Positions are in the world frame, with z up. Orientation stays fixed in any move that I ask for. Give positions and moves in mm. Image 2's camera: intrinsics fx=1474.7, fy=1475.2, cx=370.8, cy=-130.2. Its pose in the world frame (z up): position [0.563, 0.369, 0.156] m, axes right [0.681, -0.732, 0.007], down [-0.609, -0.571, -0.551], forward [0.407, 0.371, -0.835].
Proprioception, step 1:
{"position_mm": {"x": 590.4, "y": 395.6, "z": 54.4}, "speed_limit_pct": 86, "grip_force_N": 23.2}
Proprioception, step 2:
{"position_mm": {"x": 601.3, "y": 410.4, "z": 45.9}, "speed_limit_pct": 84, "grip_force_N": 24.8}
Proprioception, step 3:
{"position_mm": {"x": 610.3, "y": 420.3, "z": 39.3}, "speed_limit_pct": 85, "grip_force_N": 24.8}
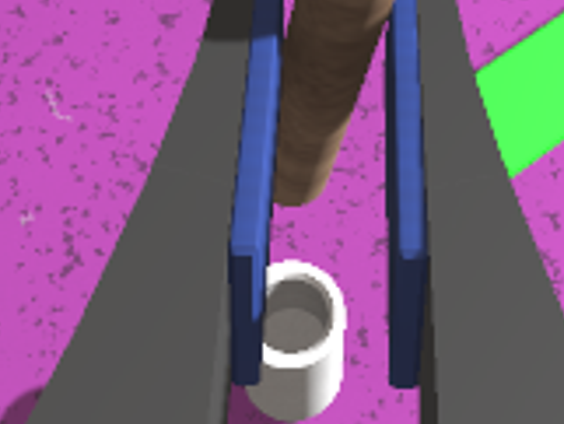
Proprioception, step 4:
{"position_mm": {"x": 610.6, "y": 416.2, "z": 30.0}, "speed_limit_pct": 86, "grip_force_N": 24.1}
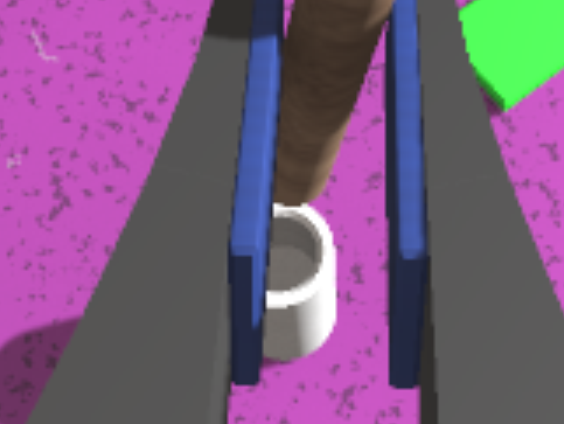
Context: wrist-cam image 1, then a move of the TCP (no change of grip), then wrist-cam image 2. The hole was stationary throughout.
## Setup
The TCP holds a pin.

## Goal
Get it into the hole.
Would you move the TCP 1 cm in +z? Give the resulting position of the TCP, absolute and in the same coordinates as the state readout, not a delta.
{"x": 610.6, "y": 416.2, "z": 40.0}
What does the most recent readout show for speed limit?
86%
